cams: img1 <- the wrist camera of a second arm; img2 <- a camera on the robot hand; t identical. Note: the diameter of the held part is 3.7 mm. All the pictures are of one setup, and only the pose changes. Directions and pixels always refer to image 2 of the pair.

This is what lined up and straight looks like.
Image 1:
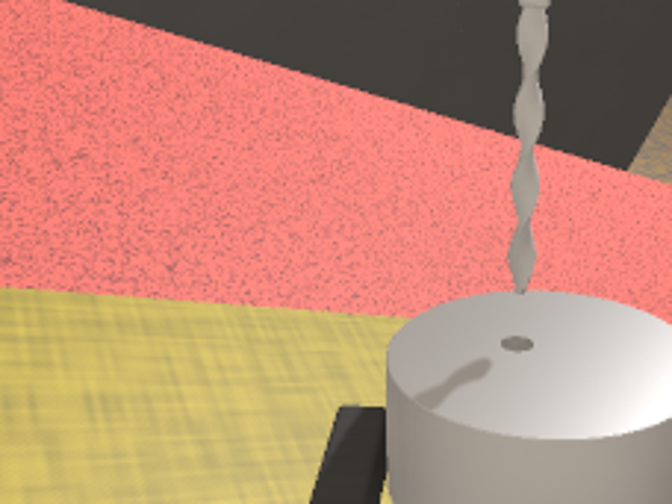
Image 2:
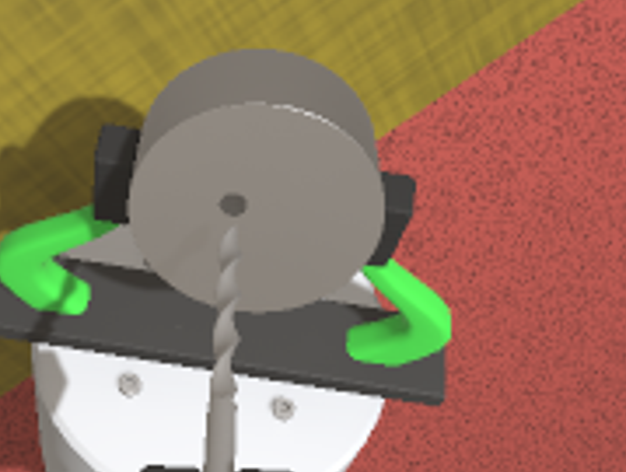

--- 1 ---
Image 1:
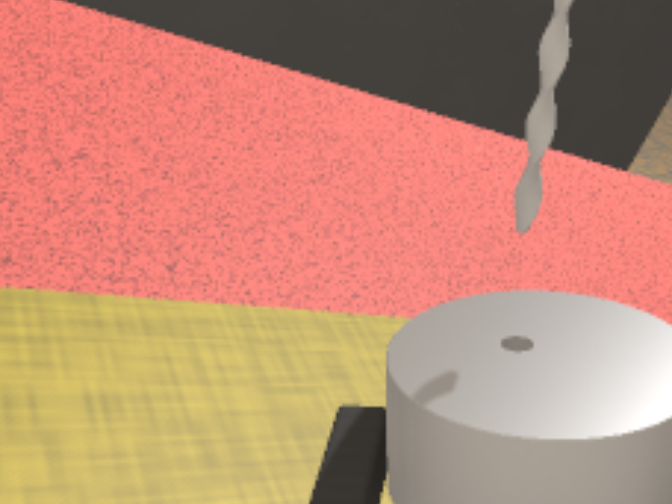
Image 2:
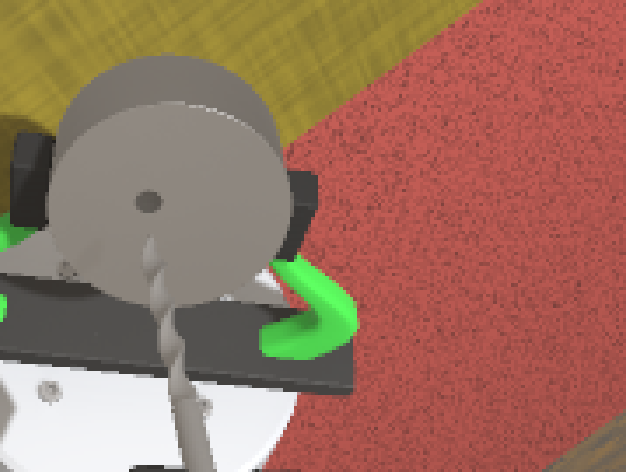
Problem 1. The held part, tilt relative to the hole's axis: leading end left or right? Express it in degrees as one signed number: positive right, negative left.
-7.0
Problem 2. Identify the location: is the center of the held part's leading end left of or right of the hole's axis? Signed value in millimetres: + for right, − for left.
0.1
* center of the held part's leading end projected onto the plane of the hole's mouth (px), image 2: (149, 192)
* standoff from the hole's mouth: 15.6 mm

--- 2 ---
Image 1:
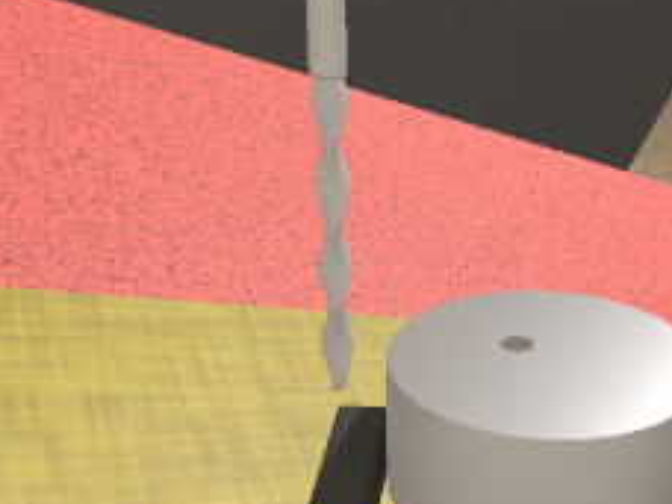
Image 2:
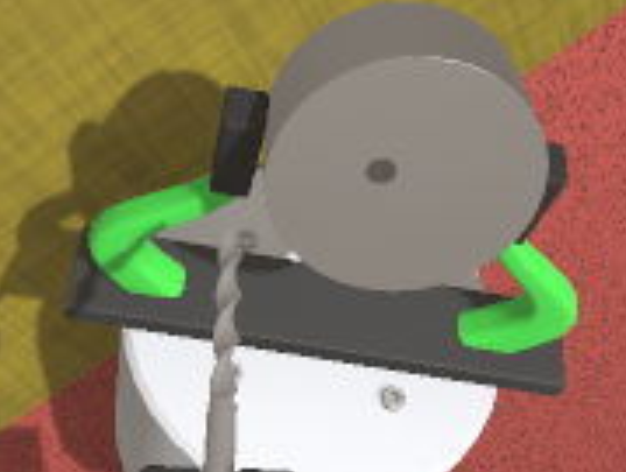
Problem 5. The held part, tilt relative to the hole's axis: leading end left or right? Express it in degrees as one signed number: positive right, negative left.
0.0
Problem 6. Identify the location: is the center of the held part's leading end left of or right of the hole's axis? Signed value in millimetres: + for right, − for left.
-23.0
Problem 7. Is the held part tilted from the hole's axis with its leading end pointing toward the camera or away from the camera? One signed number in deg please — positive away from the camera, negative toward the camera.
0.0
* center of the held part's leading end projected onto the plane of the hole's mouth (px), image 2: (231, 231)
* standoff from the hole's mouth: 0.7 mm

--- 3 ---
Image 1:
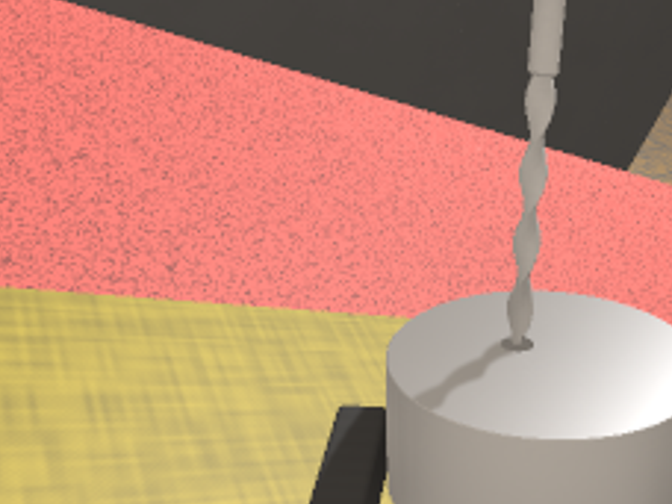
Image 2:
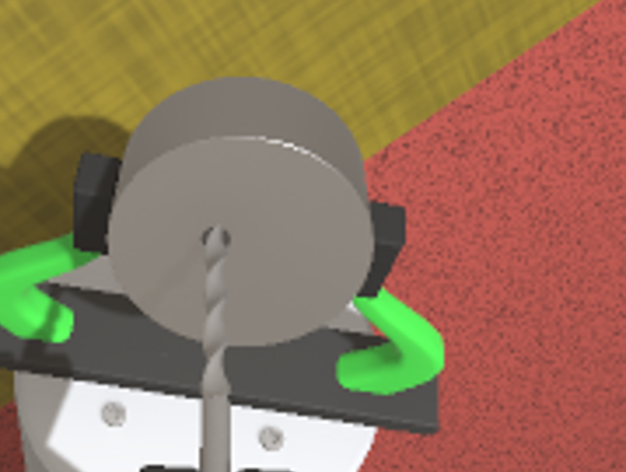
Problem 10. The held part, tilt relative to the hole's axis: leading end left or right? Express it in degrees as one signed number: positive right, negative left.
-2.4
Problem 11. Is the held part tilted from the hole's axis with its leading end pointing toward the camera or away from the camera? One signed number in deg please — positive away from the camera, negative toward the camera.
0.0
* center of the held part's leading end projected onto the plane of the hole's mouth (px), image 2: (216, 233)
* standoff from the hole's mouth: 0.2 mm

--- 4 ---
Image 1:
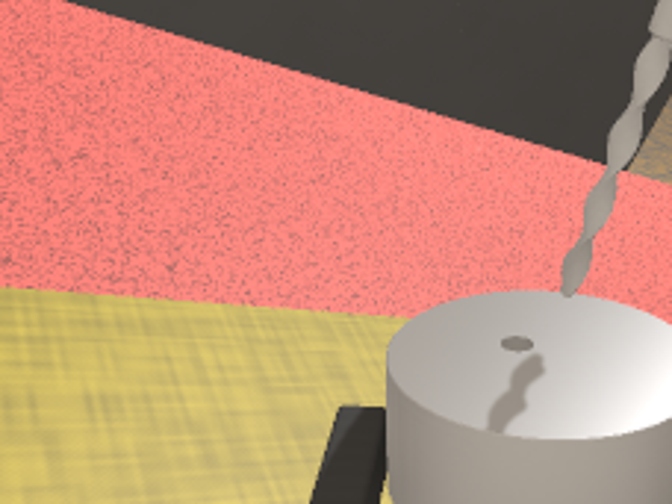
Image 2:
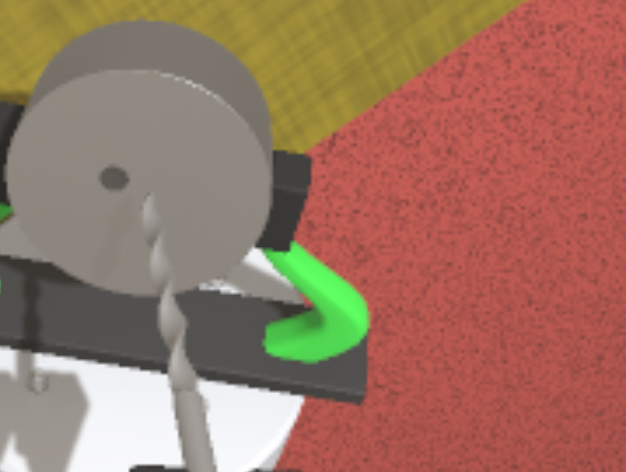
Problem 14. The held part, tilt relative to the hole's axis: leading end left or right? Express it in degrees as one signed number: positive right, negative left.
-15.0
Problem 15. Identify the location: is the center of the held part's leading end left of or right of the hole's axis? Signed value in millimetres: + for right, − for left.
5.9
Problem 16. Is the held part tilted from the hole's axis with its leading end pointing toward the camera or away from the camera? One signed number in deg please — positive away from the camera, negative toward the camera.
-7.8
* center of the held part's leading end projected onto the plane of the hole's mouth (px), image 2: (154, 175)
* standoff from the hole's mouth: 7.4 mm

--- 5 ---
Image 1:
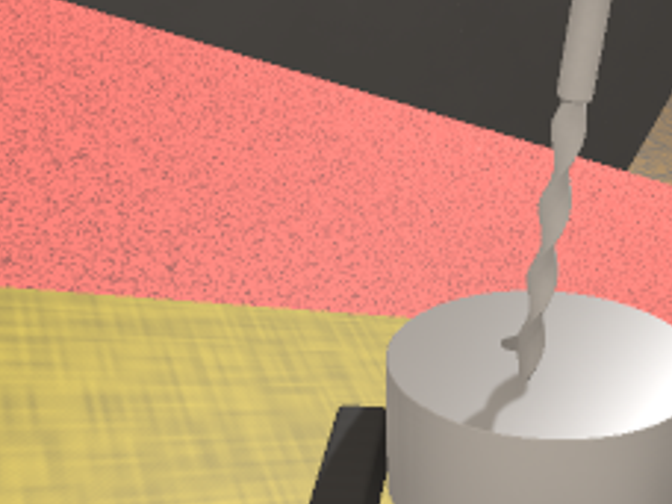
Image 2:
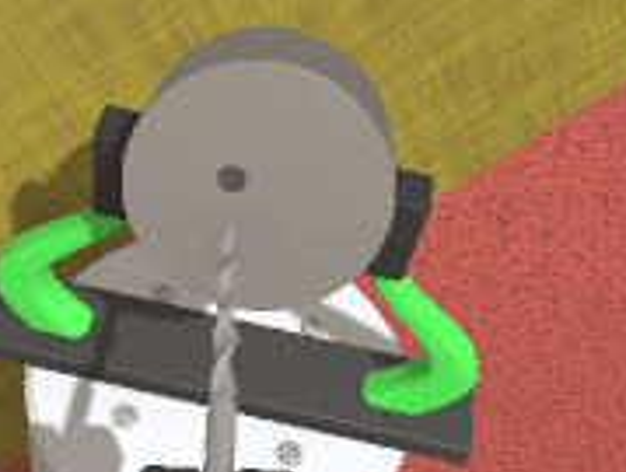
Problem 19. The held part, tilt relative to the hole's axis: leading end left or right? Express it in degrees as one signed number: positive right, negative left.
-6.5
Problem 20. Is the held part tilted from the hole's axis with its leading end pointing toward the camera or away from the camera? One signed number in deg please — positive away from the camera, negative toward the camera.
-8.5
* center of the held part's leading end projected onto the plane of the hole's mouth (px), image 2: (232, 232)
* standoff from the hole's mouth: 0.6 mm
